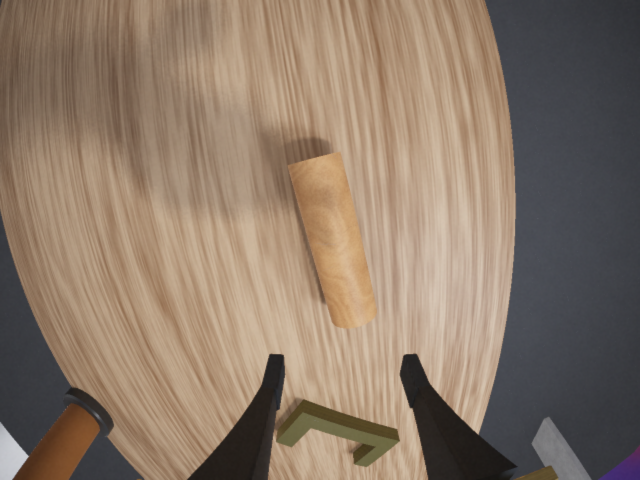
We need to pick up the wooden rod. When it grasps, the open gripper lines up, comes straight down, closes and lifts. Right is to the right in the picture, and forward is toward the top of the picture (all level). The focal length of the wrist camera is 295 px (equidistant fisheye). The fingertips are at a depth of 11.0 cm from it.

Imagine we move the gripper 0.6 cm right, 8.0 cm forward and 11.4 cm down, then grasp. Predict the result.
A finger hits the wooden rod on the way in.

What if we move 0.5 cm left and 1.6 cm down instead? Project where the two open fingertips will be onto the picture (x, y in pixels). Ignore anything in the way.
[277, 342] and [382, 343]

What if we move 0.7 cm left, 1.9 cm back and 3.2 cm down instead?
[280, 353] and [369, 354]

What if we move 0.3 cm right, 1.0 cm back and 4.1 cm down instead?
[300, 330] and [387, 331]

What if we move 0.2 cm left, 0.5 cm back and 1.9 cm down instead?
[286, 346] and [387, 347]

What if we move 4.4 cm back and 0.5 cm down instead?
[291, 422] and [385, 422]

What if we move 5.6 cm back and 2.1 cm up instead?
[289, 476] and [389, 474]

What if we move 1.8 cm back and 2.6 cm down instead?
[292, 358] and [385, 358]

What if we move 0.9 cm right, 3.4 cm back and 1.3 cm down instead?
[310, 399] and [402, 397]
